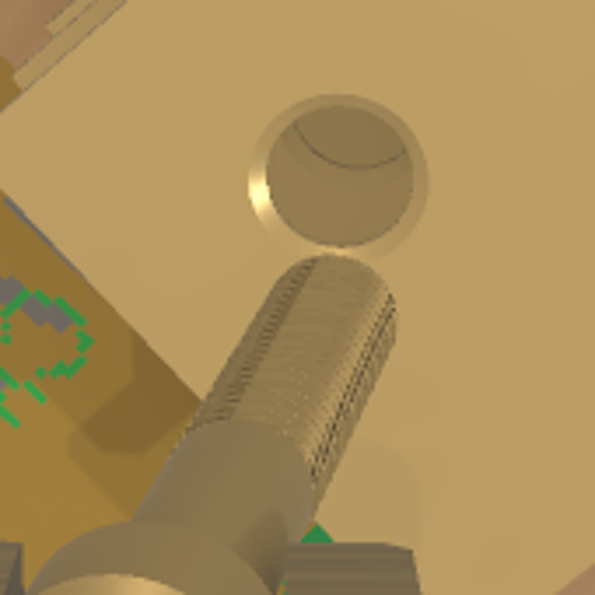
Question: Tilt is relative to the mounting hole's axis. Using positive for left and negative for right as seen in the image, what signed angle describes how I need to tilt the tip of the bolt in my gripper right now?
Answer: 5°
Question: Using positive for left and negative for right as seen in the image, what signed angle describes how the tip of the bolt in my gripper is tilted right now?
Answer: -5°
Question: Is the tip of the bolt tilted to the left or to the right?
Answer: The tip is tilted to the right.
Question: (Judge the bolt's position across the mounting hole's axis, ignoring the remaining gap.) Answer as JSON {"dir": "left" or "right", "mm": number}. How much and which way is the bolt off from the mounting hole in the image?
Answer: {"dir": "right", "mm": 1.6}
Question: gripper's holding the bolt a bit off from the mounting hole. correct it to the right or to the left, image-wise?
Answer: to the left
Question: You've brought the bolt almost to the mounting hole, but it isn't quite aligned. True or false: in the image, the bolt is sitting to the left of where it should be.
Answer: False
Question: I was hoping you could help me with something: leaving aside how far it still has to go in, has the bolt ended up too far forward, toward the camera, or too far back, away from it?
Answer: back
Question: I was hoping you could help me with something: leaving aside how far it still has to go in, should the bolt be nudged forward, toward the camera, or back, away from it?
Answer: forward
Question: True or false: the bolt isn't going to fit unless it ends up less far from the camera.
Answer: True
